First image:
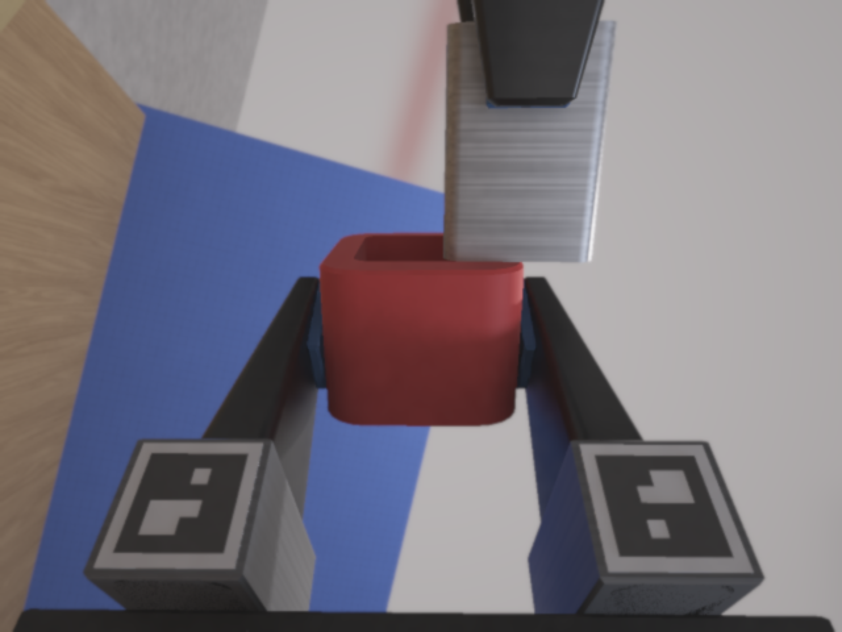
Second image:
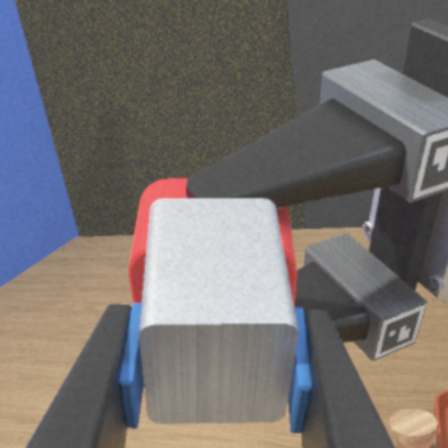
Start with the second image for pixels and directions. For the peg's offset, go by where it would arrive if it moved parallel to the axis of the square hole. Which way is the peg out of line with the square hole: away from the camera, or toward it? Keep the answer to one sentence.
It is out of line toward the camera.
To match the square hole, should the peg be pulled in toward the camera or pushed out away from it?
Pushed out
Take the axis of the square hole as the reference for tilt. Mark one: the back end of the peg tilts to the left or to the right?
right
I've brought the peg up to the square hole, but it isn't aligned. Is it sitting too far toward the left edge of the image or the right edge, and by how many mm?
The right edge, 1 mm
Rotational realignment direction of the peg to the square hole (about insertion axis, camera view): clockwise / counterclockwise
counterclockwise
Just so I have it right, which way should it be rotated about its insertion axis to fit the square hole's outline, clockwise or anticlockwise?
Anticlockwise
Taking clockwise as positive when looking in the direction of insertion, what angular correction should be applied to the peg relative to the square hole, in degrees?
-3°
